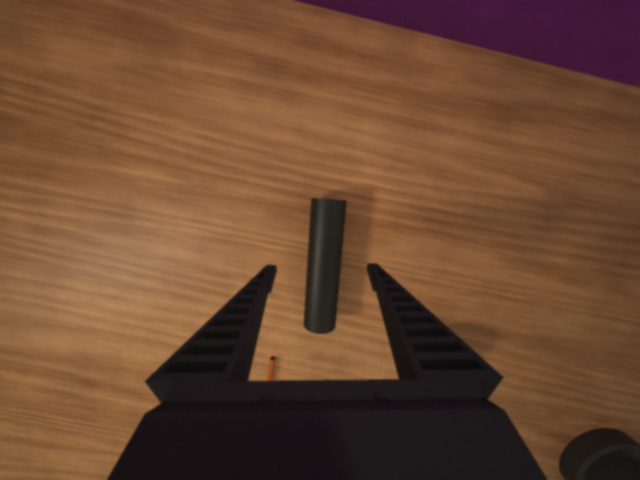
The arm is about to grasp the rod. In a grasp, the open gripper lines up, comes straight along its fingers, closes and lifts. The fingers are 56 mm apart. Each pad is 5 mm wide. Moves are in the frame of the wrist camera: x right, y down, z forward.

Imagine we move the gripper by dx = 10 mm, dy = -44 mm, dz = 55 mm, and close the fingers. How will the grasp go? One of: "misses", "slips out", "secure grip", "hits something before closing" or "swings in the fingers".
secure grip

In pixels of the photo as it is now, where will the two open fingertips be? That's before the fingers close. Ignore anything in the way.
(300, 209) and (365, 208)

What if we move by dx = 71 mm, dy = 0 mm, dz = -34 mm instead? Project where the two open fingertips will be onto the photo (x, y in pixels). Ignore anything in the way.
(412, 276) and (530, 274)

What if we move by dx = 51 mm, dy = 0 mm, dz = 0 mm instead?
(357, 267) and (447, 266)

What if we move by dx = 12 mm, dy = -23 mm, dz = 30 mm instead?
(300, 232) and (374, 231)

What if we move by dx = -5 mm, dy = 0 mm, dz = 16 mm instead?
(274, 265) and (354, 263)
